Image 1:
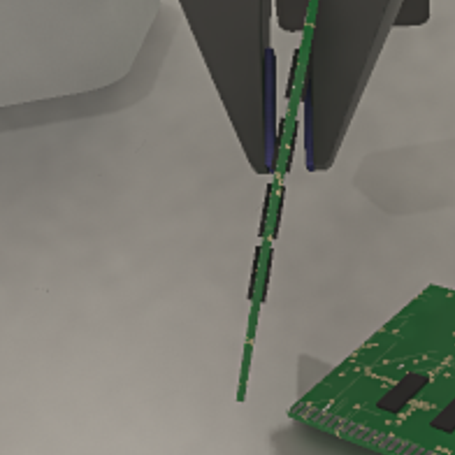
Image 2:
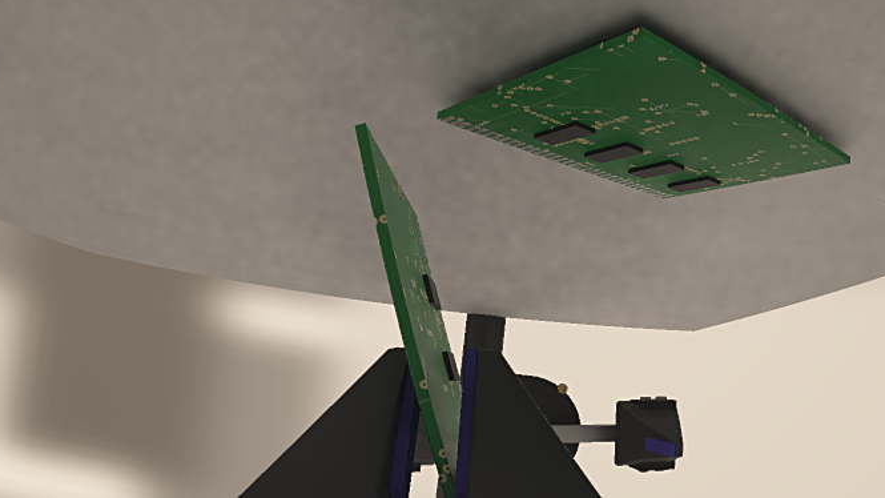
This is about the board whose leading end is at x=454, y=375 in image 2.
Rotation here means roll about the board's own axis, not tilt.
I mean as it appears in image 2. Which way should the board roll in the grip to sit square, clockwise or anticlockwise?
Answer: clockwise
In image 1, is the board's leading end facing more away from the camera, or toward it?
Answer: toward
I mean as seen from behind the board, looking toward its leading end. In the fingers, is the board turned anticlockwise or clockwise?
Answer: anticlockwise
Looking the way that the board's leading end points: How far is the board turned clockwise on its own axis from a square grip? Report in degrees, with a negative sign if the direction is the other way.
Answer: -16
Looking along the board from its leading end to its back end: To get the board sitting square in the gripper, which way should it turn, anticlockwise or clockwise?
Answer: anticlockwise
